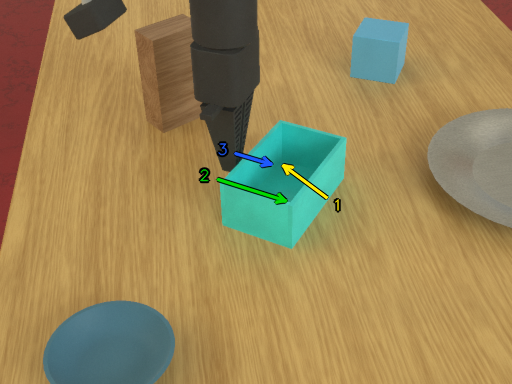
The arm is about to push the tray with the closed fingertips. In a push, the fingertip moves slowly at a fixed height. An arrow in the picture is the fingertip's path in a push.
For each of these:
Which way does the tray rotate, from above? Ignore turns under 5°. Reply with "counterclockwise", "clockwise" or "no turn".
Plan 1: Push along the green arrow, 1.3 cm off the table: counterclockwise
